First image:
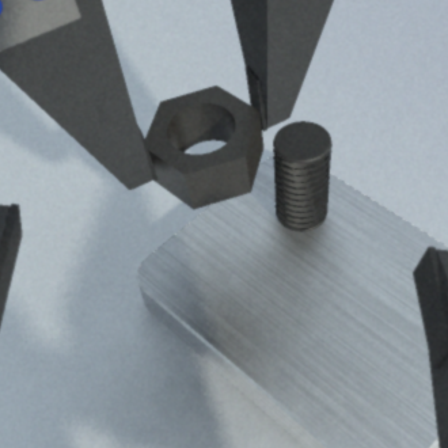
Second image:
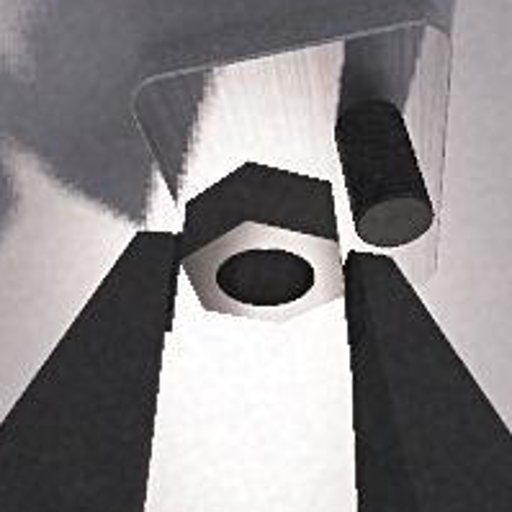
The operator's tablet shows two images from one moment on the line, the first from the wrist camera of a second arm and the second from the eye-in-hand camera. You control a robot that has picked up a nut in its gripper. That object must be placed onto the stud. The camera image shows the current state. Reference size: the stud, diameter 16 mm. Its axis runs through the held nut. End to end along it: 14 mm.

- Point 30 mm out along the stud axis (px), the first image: [303, 47]
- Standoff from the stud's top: 2.4 mm
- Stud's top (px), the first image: [302, 140]
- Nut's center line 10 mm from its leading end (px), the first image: [203, 138]
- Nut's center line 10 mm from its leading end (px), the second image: [265, 262]
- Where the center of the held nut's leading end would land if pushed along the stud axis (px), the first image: [210, 171]
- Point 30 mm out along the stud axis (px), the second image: [433, 361]
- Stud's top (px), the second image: [395, 224]

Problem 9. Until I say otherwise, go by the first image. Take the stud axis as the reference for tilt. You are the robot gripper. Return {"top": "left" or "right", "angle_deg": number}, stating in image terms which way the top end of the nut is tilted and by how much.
{"top": "left", "angle_deg": 3}

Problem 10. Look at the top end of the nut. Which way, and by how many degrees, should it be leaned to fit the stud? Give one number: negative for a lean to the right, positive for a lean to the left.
-3°

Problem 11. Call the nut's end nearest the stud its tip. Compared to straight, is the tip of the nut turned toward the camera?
No

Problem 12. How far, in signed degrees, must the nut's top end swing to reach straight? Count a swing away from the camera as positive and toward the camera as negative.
+2°

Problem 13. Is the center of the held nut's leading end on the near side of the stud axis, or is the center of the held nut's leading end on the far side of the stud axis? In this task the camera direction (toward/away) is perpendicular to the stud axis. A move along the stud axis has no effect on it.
Near side

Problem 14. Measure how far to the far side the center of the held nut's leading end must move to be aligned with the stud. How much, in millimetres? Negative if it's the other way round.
9.1
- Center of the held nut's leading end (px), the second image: [265, 218]
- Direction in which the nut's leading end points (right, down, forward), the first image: [0.12, 0.56, 0.82]

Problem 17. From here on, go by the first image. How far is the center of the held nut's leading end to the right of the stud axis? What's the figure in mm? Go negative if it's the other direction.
-24.6

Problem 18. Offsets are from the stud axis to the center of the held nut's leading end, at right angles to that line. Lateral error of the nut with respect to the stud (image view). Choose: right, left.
Left
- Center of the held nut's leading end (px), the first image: [209, 165]
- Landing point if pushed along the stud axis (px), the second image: [264, 209]
